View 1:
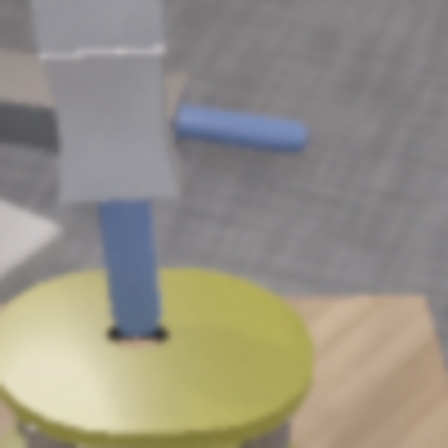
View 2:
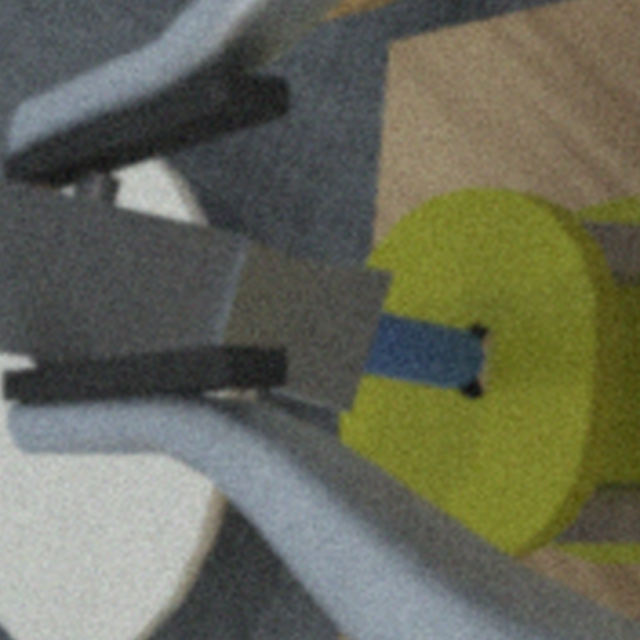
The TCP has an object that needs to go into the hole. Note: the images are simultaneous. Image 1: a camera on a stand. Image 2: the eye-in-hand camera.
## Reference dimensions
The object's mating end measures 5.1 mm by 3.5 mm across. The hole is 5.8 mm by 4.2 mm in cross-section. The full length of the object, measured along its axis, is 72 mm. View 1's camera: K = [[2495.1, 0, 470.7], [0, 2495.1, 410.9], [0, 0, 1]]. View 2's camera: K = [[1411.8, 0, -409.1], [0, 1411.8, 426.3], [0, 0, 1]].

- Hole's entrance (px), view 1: x=137, y=334
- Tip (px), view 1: x=138, y=330
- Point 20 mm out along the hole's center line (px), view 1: x=144, y=162
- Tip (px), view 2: x=470, y=362
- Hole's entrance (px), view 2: x=475, y=361
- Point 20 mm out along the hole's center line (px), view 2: x=261, y=354
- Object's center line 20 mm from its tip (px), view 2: x=293, y=326
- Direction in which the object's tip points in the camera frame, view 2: [0.92, 0.12, 0.38]
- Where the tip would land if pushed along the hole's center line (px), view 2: x=475, y=362
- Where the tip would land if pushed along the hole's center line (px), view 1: x=138, y=333
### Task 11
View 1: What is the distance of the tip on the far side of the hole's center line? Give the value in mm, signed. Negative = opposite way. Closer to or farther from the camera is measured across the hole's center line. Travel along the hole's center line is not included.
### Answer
0.0
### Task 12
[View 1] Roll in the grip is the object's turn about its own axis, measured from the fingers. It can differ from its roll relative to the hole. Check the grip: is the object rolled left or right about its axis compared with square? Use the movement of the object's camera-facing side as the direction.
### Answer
Left
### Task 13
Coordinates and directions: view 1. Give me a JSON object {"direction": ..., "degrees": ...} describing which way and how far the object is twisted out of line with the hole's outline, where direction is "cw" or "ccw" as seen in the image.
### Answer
{"direction": "cw", "degrees": 8}
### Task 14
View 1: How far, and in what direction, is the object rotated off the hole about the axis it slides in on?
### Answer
8 degrees clockwise
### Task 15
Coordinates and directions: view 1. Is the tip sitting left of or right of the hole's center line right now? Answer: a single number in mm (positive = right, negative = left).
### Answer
+0.1
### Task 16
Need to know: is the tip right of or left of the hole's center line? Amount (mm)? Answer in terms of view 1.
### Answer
Right, 0.1 mm
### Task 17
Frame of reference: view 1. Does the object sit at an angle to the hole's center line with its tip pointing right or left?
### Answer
Right
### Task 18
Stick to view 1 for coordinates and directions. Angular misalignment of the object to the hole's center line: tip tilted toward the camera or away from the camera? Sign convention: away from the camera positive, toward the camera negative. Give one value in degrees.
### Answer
-9
